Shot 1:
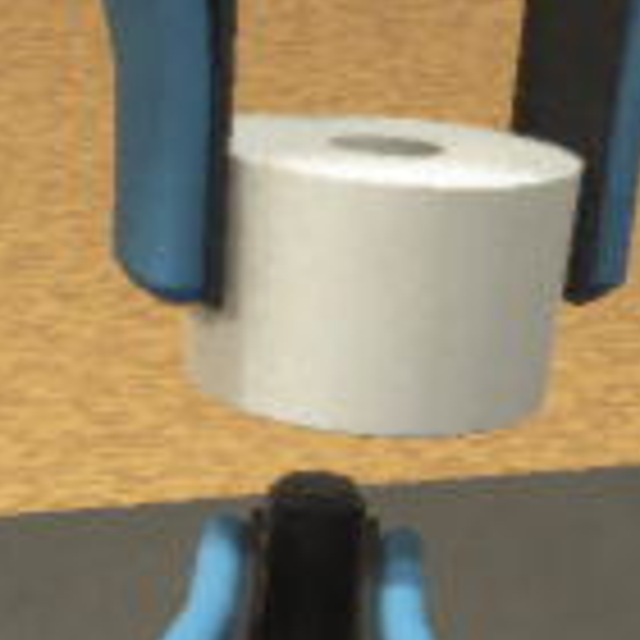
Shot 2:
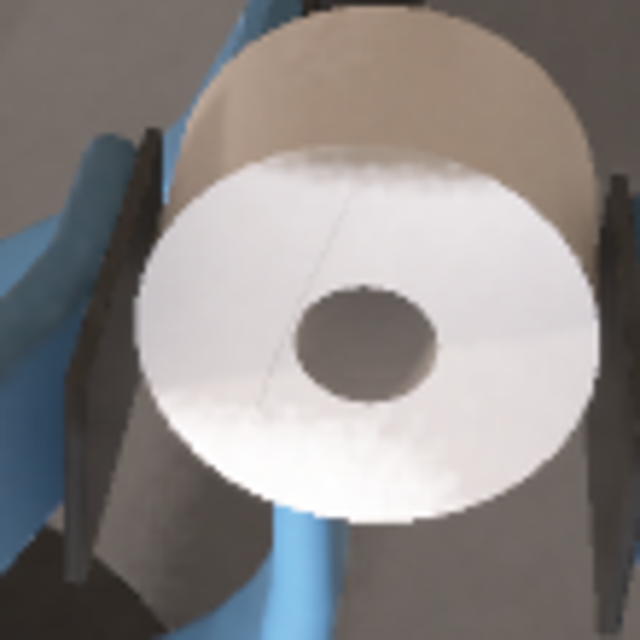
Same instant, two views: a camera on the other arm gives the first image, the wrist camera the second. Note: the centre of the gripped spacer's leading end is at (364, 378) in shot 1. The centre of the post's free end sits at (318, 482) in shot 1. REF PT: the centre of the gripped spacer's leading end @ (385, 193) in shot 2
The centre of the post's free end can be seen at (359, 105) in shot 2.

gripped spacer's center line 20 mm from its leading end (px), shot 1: (386, 163)
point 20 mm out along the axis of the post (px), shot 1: (336, 279)
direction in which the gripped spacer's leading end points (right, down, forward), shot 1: [-0.07, 0.88, 0.47]
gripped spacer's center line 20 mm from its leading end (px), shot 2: (367, 334)
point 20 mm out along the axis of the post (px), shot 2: (344, 225)
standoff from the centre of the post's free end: 11 mm
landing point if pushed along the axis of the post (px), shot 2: (391, 130)
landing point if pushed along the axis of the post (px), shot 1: (353, 487)
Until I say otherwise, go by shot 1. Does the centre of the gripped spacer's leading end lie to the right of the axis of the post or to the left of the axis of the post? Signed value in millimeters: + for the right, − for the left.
4
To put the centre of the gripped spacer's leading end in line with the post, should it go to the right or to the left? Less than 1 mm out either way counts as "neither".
left
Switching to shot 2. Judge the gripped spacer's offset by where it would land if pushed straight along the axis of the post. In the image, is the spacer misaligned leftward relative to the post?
No
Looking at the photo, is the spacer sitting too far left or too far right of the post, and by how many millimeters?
Too far right, 3 mm
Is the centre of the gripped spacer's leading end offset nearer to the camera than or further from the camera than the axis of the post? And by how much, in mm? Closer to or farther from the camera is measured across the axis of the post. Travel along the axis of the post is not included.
further, 2 mm
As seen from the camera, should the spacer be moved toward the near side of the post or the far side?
near
